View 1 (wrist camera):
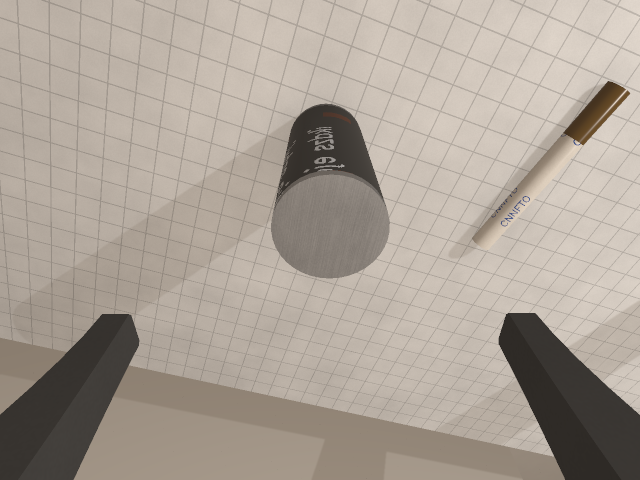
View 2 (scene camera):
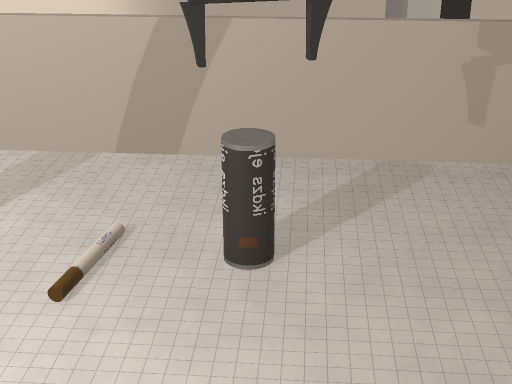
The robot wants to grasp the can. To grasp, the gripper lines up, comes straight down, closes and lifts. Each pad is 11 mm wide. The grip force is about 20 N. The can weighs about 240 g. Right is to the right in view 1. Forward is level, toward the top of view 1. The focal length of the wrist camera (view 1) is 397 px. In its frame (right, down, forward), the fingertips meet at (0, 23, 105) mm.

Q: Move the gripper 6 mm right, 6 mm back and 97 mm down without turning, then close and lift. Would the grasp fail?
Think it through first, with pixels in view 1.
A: Open fingertips: (231, 195) and (432, 194)
Their height above the table: 113 mm
Way in: clear.
The fingers overlap it by 21 mm from their tips.
Width at the pads: 52 mm
Once gripped, the pads press on it about 5° from head-on.
Weight: about 240 g
Center of mass: (327, 174), 8 mm horizontally from the middle of where it's gripped
The pads can hold that.
Answer: No.

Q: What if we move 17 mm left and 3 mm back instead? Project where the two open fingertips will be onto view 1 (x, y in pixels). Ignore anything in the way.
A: (72, 336) and (434, 335)

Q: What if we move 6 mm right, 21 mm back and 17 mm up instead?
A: (153, 438) and (534, 436)

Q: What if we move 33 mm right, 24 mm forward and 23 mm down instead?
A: (263, 208) and (606, 208)

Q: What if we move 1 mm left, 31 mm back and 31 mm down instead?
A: (187, 330) and (447, 330)

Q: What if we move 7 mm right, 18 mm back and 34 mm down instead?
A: (204, 299) and (472, 298)

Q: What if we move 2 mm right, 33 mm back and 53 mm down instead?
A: (209, 297) and (438, 296)
